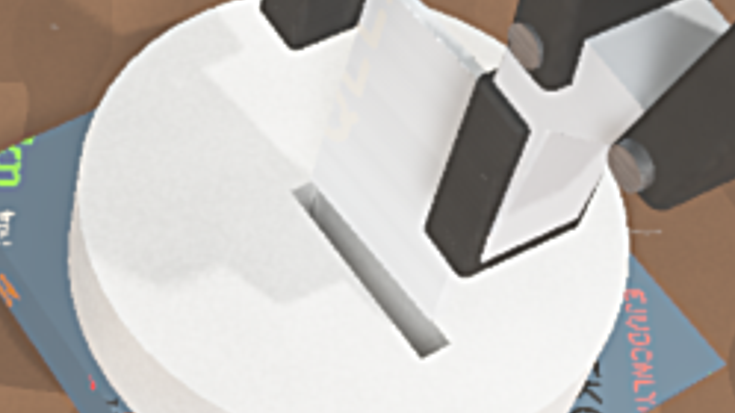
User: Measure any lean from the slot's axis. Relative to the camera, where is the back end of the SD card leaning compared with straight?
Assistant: Away from the camera
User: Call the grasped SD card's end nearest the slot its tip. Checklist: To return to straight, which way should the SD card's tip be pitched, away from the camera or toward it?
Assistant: The tip should be pitched 12° away from the camera.
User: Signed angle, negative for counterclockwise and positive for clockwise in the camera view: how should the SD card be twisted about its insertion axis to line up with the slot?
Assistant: -2°
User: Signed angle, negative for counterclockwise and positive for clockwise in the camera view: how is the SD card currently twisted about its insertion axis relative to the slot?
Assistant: 2°
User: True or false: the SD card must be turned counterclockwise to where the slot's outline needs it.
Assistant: True
